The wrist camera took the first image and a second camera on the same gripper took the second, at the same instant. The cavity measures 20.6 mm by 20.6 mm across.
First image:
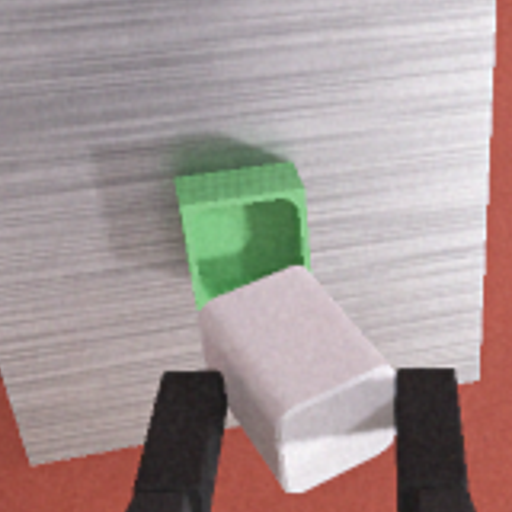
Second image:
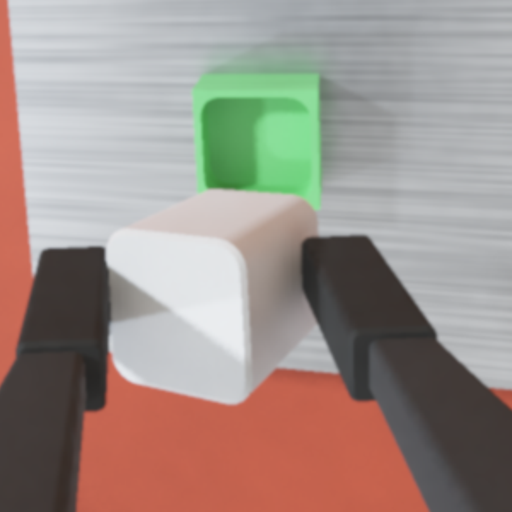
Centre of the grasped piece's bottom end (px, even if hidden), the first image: (257, 325)
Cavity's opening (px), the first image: (249, 251)
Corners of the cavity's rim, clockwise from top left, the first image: (189, 211), (298, 195), (305, 287), (203, 303)
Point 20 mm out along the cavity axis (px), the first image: (267, 306)
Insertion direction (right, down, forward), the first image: [-0.26, -0.57, 0.78]
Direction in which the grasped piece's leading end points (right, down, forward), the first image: [-0.53, -0.61, 0.58]
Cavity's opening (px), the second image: (255, 149)
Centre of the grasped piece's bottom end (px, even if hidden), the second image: (258, 256)
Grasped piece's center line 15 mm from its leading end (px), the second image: (215, 286)
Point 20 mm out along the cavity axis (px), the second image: (243, 189)
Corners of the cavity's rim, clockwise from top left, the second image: (199, 97), (309, 97), (312, 202), (204, 198)
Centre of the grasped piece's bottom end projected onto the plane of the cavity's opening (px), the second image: (275, 177)
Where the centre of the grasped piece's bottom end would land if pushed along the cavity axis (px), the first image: (228, 229)
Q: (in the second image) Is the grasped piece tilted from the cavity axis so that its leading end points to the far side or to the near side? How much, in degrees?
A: 4.4° to the far side
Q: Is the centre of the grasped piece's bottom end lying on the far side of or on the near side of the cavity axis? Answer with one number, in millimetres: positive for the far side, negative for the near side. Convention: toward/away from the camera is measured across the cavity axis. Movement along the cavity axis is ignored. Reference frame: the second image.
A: 4.3
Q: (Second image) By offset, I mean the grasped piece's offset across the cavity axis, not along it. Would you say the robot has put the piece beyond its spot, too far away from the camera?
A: Yes
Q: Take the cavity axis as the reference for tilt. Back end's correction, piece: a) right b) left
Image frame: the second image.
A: a
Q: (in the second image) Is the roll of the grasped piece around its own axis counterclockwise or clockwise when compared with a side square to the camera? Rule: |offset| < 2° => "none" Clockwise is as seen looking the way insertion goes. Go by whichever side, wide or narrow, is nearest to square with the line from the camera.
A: Clockwise
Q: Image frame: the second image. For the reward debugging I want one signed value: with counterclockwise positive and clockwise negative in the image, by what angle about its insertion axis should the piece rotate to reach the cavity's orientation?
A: -3.4°
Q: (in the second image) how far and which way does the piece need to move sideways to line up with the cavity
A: 4.8 mm left
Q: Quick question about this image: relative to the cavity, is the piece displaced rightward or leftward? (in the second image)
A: It's displaced rightward.
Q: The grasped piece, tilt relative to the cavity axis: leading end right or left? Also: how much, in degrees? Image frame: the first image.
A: 15.3° left
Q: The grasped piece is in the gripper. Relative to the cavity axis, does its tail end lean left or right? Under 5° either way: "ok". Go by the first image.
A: Right
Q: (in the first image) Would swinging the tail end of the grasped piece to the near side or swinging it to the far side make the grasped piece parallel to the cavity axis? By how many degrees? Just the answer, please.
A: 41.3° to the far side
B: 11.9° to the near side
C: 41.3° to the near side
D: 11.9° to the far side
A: B
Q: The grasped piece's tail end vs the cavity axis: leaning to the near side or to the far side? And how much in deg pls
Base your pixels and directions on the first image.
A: 11.9° to the far side
